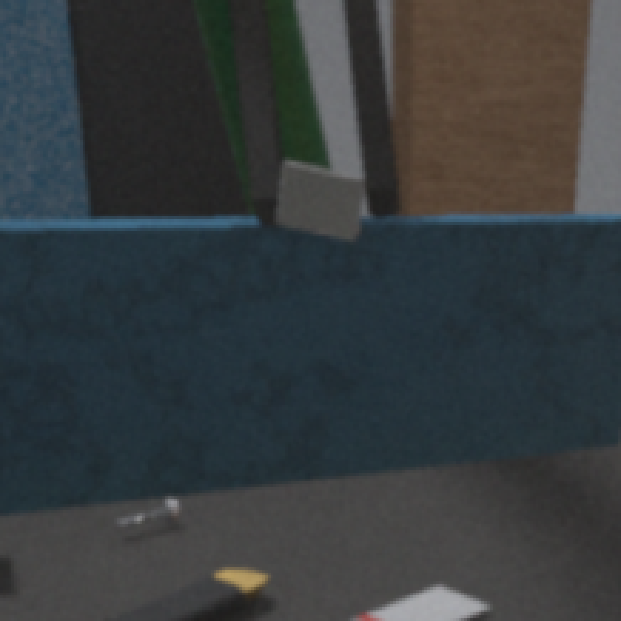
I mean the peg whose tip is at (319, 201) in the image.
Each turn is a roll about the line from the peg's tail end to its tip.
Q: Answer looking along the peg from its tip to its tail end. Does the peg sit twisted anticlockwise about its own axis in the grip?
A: no
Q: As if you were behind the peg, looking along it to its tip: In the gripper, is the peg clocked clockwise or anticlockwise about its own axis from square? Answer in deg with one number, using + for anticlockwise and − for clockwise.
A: +16
